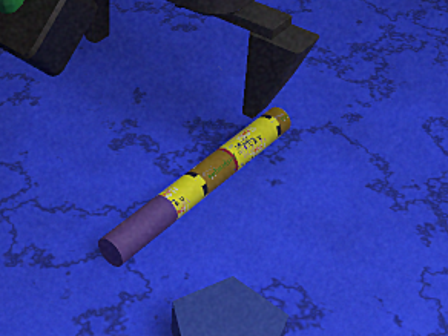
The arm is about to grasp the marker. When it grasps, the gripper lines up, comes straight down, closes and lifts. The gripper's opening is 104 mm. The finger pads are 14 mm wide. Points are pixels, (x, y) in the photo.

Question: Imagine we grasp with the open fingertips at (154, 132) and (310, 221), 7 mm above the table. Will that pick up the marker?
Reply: Yes
